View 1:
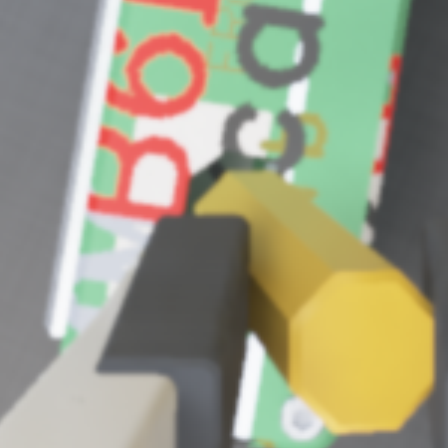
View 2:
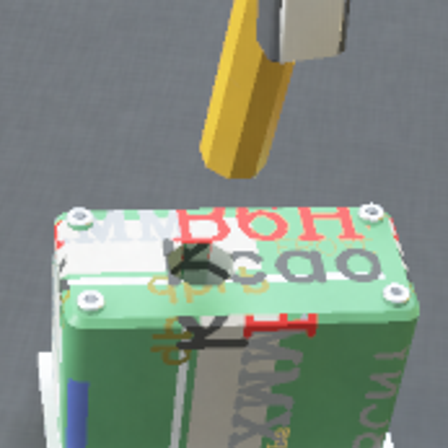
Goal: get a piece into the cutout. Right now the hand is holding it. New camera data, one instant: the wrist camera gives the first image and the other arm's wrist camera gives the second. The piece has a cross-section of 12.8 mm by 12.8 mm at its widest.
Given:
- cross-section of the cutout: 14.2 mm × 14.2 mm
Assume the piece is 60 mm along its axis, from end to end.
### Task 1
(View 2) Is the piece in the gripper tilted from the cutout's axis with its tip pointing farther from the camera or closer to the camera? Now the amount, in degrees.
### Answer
6° farther
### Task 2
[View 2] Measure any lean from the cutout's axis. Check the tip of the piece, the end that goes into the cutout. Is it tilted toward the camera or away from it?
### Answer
Away from it
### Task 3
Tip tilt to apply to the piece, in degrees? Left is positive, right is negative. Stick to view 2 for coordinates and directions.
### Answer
-6°
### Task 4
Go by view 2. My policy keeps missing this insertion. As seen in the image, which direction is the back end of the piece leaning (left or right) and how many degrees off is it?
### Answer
Right, 6 degrees
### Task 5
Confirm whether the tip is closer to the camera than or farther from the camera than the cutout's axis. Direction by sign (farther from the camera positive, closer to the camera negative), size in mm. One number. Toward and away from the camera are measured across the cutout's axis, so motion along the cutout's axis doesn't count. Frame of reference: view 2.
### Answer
1.0
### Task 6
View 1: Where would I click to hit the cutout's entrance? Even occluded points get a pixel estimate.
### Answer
(238, 208)
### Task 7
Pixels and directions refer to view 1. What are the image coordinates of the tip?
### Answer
(249, 226)
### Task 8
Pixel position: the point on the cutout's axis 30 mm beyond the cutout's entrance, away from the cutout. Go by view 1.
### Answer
(245, 267)
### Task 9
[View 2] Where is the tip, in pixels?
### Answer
(232, 158)
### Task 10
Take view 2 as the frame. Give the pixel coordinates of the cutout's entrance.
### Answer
(201, 263)
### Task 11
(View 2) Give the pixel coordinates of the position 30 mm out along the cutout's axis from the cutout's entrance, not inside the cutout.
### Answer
(215, 145)
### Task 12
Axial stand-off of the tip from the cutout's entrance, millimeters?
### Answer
26.7 mm
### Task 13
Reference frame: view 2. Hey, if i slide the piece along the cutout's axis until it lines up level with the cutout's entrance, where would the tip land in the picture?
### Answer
(219, 262)
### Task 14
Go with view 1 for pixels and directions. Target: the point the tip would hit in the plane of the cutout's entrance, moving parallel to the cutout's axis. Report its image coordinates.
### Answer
(241, 178)
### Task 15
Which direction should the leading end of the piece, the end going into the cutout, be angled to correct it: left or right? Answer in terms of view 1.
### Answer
right
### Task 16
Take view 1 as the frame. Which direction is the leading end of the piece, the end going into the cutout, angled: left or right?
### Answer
left
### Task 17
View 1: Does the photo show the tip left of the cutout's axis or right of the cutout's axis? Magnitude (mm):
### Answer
0.5 mm right
